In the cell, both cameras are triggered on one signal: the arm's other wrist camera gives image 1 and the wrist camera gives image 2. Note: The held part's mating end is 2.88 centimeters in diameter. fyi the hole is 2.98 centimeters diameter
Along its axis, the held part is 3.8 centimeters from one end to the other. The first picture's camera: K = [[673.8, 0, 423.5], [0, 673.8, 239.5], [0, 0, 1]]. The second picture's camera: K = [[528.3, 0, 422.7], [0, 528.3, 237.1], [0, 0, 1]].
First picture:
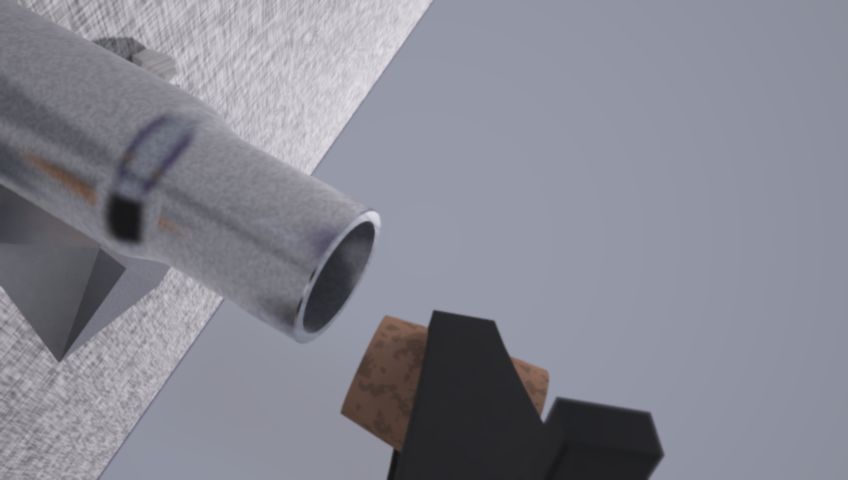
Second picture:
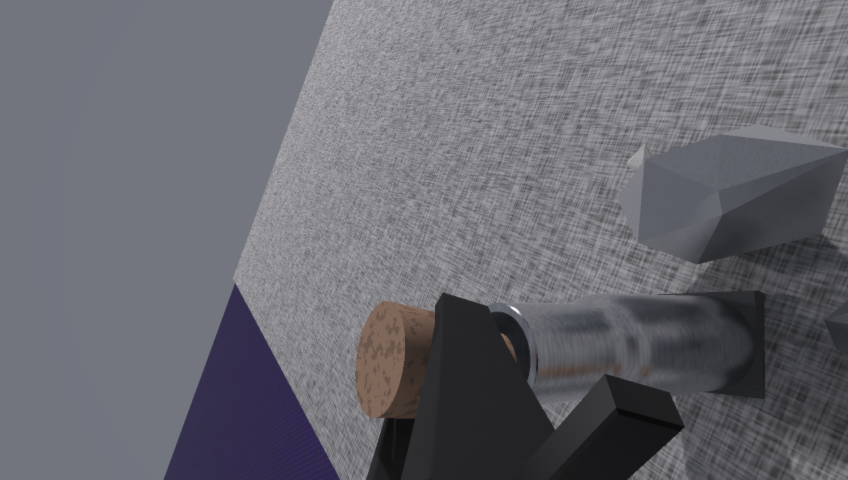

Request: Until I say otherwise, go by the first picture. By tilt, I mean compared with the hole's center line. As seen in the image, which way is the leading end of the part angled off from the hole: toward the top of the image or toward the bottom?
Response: bottom
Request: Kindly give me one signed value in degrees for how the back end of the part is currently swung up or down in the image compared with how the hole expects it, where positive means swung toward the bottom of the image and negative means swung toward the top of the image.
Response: -5°
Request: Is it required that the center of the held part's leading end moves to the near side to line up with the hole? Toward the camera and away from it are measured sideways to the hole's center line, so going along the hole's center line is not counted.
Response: No
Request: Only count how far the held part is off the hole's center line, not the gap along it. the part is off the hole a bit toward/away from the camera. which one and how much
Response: toward, 2.2 mm
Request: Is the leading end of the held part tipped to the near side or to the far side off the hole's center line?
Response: Near side
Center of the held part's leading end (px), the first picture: (363, 363)
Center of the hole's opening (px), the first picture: (340, 277)
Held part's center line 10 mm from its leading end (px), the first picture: (404, 382)
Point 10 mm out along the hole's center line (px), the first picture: (376, 297)
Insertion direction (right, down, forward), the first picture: [-0.86, -0.46, 0.22]
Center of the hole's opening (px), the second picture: (498, 355)
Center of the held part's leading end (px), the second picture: (491, 371)
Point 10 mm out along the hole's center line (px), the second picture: (475, 357)
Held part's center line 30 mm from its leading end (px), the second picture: (403, 360)
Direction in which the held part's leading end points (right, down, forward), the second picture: [0.87, 0.21, 0.45]
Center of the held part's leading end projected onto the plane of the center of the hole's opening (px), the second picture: (528, 367)
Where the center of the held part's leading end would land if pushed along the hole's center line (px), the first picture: (306, 329)
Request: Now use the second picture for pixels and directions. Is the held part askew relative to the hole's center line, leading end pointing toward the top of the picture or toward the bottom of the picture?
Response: Down
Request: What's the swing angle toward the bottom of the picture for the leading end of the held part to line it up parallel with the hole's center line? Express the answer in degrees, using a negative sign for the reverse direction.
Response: -9
